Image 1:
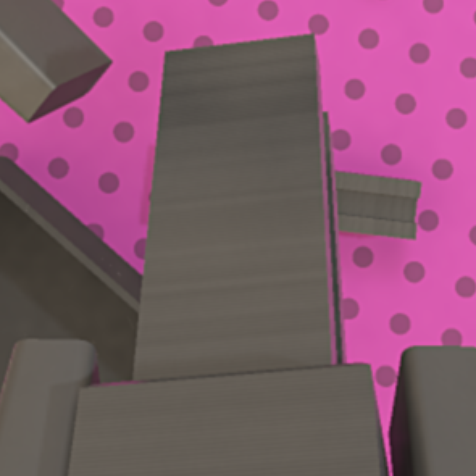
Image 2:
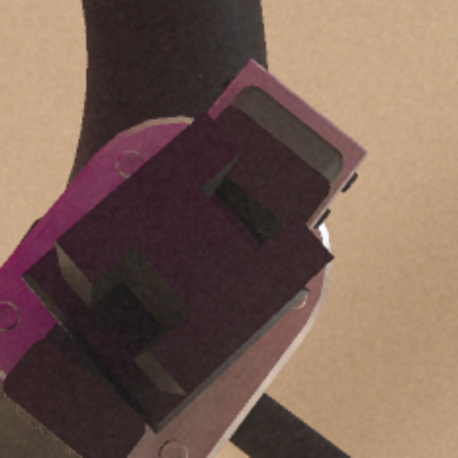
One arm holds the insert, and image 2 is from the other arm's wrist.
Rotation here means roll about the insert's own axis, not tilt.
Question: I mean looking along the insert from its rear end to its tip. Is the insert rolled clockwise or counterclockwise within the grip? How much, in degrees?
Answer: Counterclockwise, 9.9°
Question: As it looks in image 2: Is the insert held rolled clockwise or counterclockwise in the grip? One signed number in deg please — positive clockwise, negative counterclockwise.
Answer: 9.9
